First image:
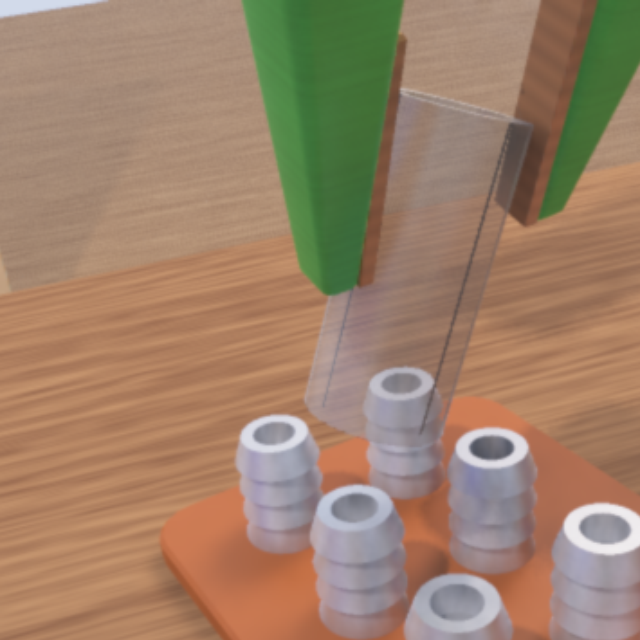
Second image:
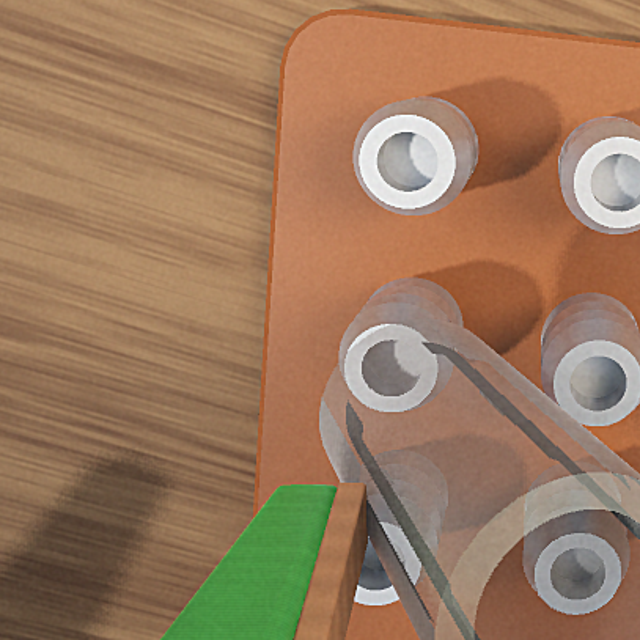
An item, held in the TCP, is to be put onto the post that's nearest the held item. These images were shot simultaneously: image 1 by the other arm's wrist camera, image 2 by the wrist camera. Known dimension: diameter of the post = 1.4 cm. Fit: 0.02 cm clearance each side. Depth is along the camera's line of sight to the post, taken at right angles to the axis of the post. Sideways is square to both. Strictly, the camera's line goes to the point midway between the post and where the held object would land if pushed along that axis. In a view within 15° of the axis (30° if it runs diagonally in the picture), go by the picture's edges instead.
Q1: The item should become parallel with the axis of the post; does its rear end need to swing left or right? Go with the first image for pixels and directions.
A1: left
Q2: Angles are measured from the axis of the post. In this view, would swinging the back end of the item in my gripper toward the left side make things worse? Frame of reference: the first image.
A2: No
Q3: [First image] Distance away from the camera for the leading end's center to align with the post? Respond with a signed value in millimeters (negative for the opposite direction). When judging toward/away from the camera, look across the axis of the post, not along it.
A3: -2.3
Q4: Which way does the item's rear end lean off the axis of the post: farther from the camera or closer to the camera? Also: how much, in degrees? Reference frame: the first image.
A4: 11 degrees farther
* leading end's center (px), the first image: (372, 416)
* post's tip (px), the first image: (354, 507)
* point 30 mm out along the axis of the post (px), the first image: (336, 321)
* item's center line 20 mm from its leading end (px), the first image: (410, 278)
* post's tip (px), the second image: (391, 368)
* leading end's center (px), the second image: (414, 407)
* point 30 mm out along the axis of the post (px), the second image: (342, 466)
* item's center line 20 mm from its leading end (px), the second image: (473, 481)
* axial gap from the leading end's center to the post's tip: 13.7 mm
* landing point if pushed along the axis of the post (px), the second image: (428, 369)
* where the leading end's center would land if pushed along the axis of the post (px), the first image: (379, 495)
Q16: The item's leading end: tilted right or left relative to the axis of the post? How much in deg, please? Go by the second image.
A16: 20 degrees left
